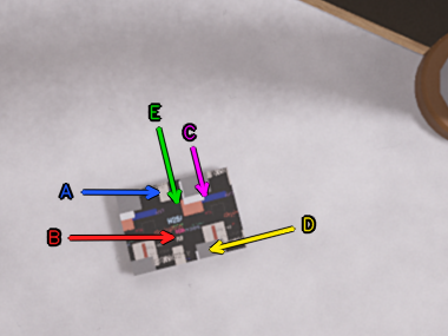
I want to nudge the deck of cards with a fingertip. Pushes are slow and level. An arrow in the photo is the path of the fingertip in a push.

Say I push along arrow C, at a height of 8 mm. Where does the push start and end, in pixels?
From (193, 148) to (204, 194)

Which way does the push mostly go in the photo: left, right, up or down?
down

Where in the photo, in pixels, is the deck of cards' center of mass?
(181, 221)

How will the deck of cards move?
It slides, and turns clockwise by about 15° (seen from above).
